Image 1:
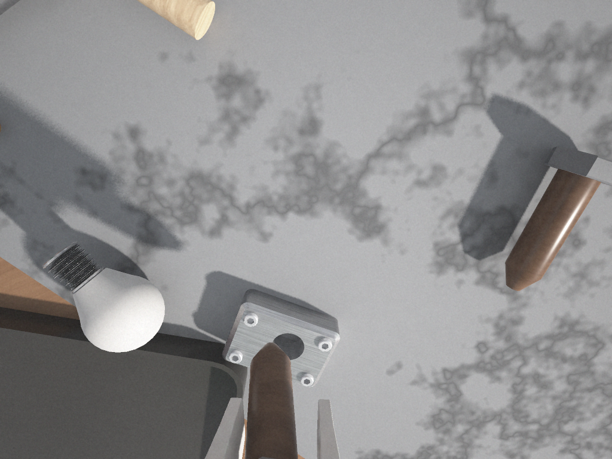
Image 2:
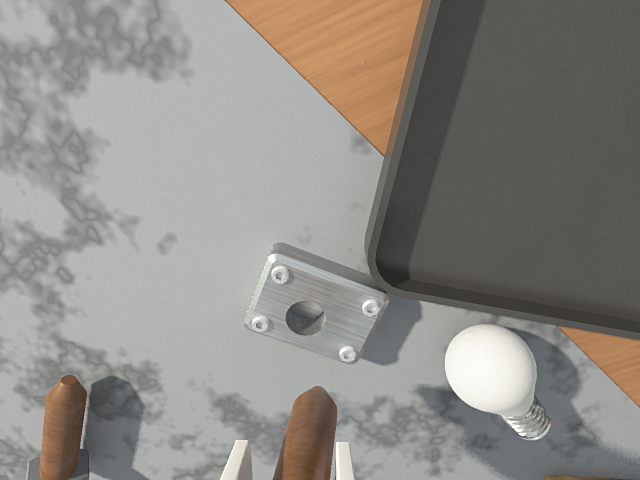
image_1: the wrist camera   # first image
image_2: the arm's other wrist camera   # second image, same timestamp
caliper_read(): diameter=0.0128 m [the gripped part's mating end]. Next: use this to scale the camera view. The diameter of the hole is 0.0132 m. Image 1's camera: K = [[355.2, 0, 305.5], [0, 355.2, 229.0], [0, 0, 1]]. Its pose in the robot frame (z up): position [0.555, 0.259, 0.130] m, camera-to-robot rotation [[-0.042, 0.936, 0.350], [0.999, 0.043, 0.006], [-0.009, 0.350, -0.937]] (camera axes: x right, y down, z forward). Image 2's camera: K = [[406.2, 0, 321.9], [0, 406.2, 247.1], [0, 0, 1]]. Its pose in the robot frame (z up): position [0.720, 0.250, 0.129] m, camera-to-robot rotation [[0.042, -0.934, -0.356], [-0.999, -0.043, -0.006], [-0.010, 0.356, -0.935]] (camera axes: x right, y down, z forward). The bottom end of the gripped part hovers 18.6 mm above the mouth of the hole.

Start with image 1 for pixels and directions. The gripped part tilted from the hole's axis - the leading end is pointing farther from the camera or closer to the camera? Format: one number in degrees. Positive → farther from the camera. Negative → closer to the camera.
-2
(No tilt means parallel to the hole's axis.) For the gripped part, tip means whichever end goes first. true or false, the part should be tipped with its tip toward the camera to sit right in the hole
false
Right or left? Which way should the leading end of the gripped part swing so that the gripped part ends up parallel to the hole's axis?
right
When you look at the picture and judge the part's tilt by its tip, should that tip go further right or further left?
The tip should go further right.
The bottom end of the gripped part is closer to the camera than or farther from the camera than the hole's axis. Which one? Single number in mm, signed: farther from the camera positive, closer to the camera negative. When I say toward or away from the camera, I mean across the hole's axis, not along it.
-13.8
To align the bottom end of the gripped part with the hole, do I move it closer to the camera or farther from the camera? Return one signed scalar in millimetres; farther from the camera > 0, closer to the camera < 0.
13.8
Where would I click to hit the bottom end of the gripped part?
(270, 348)
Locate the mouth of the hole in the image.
(288, 346)
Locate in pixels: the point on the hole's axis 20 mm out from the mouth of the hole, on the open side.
(284, 384)
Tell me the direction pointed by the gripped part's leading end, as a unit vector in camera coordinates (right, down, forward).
[-0.10, -0.40, 0.91]
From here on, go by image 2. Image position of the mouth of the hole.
(305, 318)
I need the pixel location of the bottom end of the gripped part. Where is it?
(318, 392)
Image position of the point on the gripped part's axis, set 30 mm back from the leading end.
(302, 476)
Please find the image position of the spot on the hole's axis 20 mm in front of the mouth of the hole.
(302, 355)
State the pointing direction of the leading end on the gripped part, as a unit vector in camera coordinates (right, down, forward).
[0.11, -0.30, 0.95]
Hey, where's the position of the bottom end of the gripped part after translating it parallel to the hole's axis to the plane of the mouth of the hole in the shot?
(319, 355)
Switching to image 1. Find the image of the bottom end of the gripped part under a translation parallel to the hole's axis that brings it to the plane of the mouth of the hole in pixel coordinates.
(275, 316)
